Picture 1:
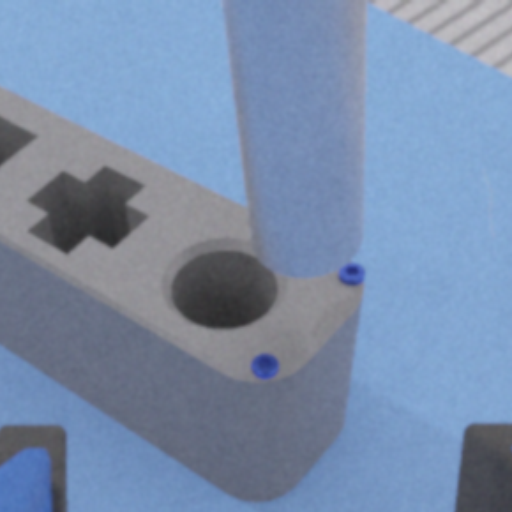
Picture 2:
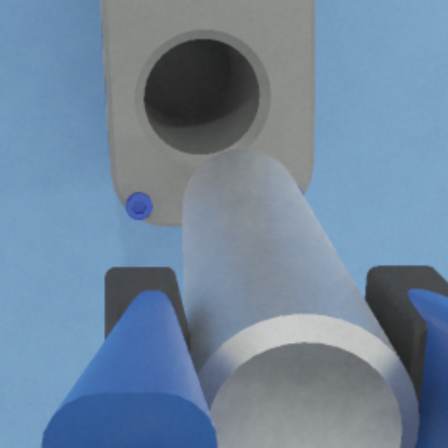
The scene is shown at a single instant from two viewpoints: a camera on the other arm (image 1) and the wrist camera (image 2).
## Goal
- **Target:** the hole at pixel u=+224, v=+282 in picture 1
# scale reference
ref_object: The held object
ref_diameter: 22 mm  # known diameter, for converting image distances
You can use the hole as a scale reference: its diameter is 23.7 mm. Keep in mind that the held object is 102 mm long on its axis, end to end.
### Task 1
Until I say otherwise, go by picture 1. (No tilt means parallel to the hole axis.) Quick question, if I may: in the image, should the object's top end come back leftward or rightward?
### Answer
It should come back 5° rightward.
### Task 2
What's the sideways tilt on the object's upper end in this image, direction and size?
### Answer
Left, 5°
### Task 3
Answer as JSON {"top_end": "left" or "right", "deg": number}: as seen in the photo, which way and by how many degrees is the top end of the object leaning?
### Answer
{"top_end": "left", "deg": 5}
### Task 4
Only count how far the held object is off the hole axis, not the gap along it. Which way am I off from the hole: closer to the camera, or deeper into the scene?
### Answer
Closer to the camera.
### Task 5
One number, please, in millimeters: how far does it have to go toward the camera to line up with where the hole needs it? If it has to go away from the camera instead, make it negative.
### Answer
-6.3 mm
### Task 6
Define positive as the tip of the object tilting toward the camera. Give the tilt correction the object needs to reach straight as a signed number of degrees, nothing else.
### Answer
2
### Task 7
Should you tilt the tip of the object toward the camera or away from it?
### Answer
toward
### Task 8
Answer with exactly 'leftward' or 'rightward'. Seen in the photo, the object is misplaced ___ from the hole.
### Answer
rightward
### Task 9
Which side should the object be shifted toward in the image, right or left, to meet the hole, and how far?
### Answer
Left, 17.0 mm
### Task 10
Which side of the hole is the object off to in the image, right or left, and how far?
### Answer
Right, 17.0 mm
